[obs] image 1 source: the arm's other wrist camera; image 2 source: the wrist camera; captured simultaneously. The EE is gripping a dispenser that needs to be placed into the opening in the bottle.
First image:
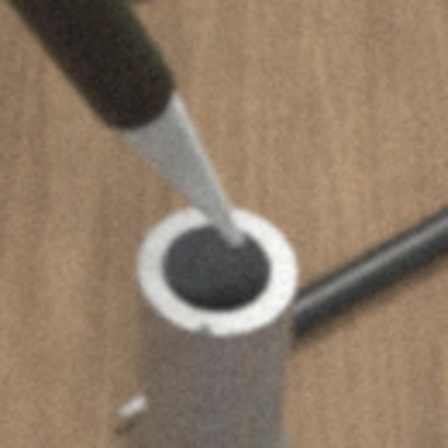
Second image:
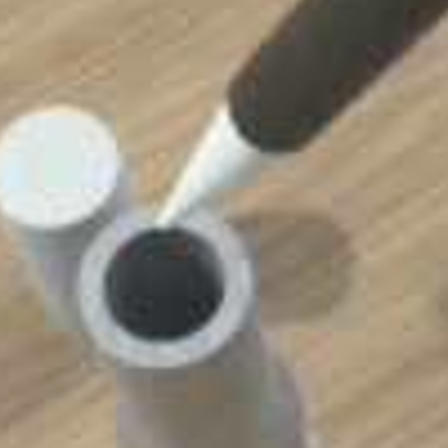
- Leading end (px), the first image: [237, 239]
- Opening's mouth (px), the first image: [216, 268]
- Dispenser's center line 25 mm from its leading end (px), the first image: [184, 164]
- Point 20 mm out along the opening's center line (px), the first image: [218, 179]
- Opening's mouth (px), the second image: [164, 283]
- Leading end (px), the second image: [164, 222]
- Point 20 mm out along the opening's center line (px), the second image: [144, 222]
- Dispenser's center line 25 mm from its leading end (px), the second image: [220, 164]
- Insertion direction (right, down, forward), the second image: [0.00, 0.46, 0.89]
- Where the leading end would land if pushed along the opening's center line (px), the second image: [174, 255]
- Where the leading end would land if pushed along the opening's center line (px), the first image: [235, 286]

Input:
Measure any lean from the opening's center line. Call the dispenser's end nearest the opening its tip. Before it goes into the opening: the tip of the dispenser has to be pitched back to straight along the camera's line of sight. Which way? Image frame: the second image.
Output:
Toward the lens

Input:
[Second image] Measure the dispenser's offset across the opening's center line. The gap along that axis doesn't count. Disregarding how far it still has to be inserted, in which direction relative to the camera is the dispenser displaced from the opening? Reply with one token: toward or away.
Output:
away

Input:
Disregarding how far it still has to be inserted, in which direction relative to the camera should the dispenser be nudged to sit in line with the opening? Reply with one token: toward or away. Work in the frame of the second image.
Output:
toward

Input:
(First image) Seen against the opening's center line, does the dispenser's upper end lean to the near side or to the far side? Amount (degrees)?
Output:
15 degrees to the near side

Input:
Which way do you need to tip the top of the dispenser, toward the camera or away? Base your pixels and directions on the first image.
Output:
away
